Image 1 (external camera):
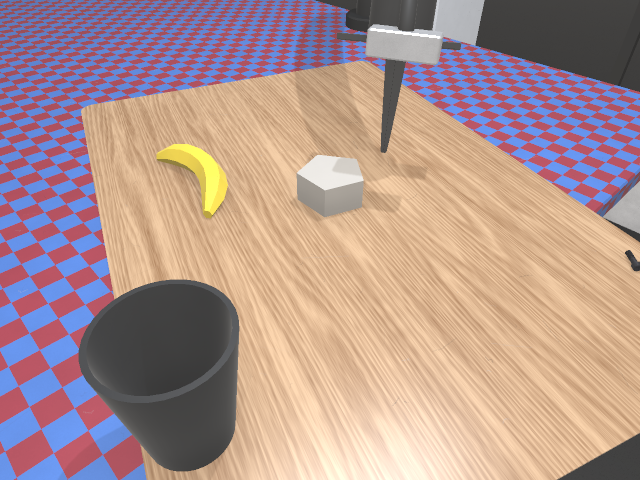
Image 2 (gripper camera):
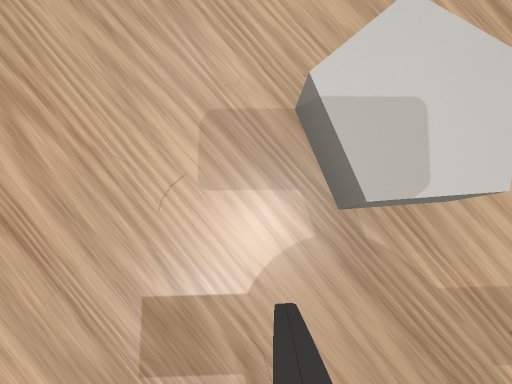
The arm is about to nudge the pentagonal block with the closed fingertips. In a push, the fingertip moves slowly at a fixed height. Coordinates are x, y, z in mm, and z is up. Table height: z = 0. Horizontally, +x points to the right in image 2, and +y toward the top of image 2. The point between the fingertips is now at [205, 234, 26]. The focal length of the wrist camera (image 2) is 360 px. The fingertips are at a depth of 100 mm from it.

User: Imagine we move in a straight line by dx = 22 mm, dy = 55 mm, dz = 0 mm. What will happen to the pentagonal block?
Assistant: It slides, and turns clockwise by about 15° (seen from above).
